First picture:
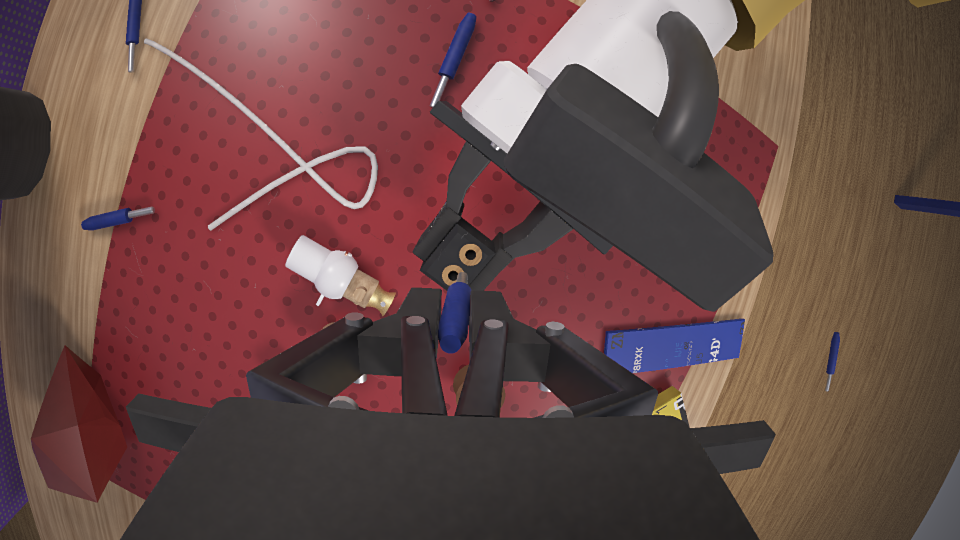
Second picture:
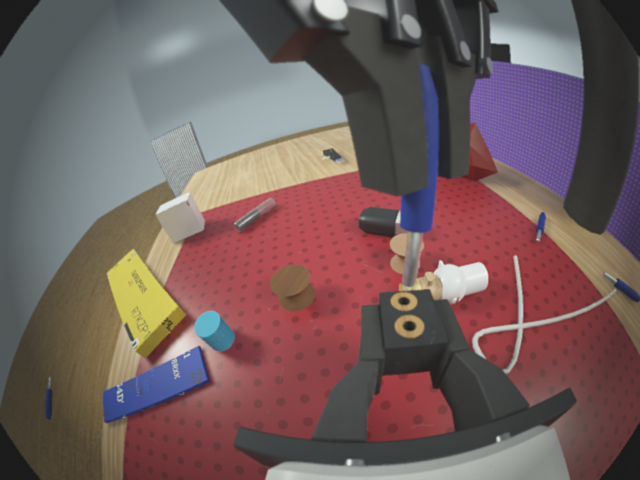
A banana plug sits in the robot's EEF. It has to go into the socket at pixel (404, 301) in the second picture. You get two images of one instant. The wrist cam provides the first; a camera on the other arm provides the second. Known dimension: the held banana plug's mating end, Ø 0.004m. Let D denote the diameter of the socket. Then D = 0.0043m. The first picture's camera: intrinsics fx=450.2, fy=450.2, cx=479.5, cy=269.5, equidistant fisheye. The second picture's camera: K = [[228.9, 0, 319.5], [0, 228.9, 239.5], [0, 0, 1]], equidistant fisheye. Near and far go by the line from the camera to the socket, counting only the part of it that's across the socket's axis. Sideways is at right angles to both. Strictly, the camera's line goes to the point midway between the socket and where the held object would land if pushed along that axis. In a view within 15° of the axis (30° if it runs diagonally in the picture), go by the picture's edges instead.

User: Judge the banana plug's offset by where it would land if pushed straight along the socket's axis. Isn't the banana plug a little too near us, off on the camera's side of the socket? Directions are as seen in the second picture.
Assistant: Yes

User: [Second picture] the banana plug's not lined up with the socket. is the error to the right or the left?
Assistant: to the right

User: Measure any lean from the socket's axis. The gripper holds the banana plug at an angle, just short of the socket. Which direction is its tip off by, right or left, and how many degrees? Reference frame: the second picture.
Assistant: Left, 1.7 degrees
